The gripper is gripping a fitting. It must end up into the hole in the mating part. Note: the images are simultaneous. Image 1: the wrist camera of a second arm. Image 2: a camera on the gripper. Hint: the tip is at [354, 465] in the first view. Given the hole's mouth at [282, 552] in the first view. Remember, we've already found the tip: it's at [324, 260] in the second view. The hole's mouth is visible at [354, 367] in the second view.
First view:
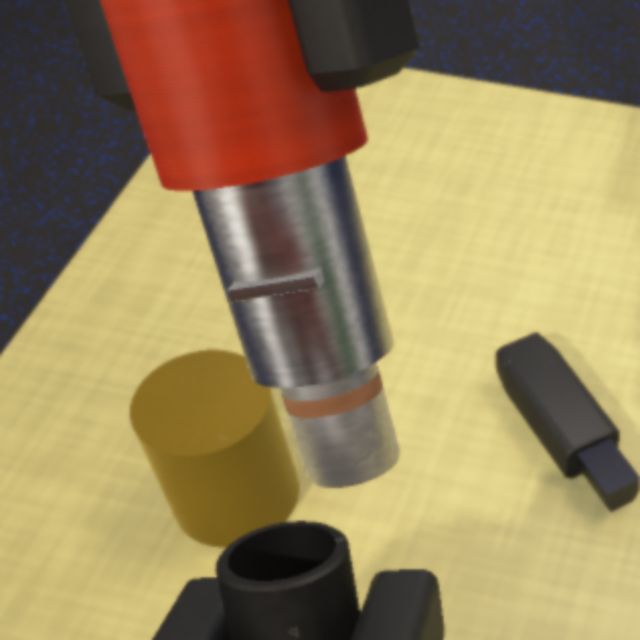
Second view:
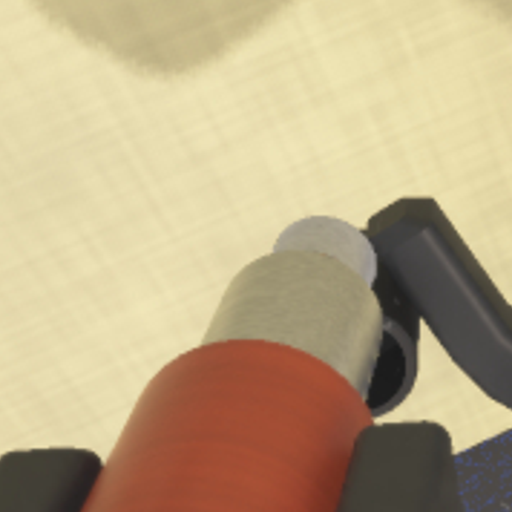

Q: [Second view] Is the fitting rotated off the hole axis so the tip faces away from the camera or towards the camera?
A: Towards

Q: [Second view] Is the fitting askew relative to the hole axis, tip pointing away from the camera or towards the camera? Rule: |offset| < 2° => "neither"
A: Towards

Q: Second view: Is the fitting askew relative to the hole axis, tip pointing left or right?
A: Right

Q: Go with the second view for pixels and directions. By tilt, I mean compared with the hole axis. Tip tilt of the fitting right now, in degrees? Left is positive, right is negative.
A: -5°

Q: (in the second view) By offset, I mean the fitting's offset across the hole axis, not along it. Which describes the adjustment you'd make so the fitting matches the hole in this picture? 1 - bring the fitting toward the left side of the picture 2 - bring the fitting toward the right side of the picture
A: 2

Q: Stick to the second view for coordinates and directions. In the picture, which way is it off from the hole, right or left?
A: left

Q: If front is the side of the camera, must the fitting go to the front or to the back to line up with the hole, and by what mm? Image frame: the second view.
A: To the back, 13 mm.

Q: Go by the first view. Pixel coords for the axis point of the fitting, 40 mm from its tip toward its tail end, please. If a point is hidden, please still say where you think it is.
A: [253, 114]

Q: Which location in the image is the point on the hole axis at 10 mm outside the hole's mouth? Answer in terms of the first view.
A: [265, 467]

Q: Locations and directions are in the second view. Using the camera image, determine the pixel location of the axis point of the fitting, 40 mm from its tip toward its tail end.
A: [244, 478]

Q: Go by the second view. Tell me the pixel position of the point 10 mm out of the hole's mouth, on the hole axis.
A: [349, 411]

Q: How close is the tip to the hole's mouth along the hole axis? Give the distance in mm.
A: 3 mm

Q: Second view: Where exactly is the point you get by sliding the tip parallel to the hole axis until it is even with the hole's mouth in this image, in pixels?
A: [326, 248]

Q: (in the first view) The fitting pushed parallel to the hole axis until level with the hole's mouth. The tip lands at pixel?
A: [358, 489]
